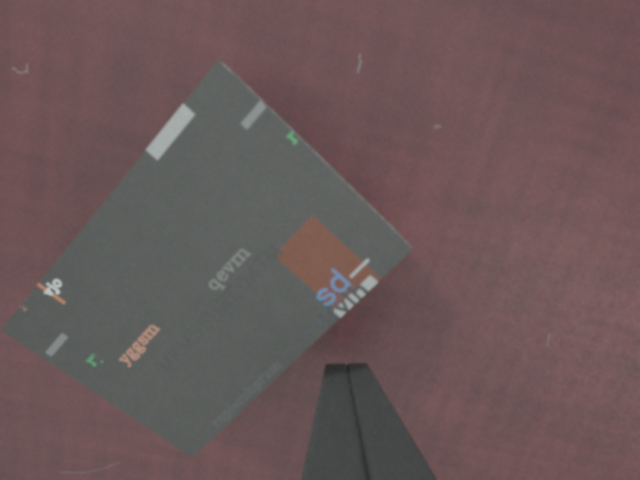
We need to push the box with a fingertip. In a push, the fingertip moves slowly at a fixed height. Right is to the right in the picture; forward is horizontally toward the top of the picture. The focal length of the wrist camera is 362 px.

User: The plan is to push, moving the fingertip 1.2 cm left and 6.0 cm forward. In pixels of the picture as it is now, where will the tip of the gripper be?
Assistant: [303, 162]

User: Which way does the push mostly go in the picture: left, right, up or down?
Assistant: up

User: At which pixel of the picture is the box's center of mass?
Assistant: [214, 273]

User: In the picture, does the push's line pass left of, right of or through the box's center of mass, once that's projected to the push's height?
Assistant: Right of it

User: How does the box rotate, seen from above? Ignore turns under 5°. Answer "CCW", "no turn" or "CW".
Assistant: CCW
